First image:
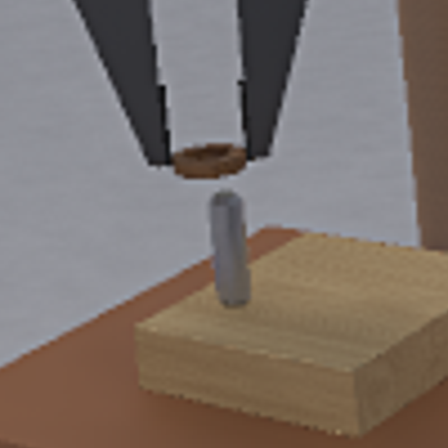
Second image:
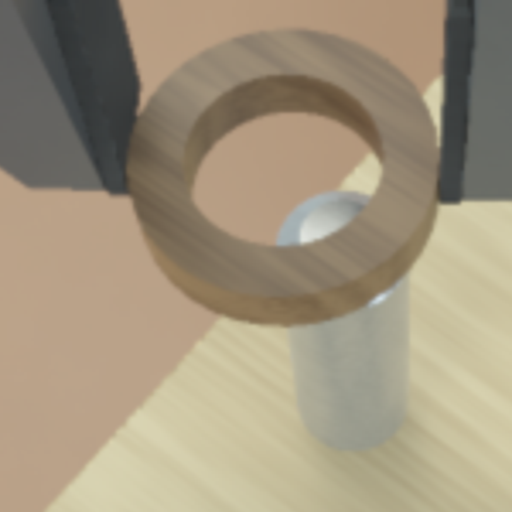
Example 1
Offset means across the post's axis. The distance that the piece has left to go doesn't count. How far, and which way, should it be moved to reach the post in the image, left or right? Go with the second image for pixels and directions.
3.7 mm right
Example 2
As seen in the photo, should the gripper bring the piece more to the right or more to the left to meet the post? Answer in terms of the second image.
It should bring it more to the right.
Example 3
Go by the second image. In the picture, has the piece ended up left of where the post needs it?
Yes
